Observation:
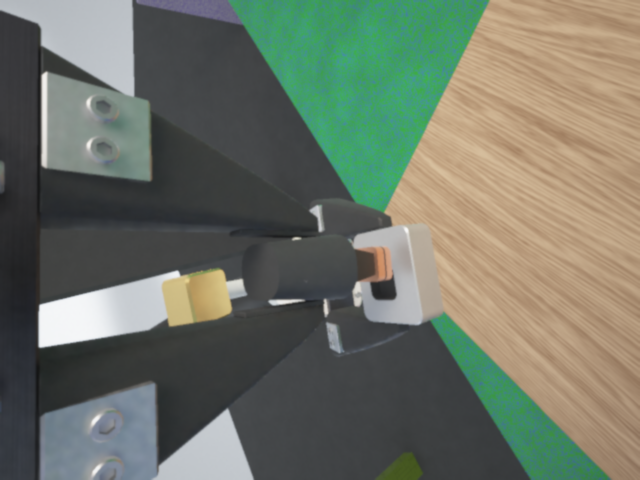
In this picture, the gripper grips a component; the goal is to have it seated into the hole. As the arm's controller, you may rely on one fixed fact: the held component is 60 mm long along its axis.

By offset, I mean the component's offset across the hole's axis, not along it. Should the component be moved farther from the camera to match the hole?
Yes
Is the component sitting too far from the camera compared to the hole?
No
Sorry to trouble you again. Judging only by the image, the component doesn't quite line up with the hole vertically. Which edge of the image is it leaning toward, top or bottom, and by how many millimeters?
Top, 9 mm
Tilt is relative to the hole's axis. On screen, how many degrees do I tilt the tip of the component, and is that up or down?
3°, up
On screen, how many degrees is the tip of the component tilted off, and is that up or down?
3°, down
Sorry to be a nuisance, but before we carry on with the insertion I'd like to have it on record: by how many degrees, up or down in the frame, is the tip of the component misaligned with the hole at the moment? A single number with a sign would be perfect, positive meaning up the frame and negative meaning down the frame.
-3°
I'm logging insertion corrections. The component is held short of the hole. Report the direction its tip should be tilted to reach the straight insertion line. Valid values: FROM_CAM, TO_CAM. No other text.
TO_CAM
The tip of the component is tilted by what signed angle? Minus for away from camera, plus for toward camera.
-8°
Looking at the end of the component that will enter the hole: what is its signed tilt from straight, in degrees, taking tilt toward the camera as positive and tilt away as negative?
-8°
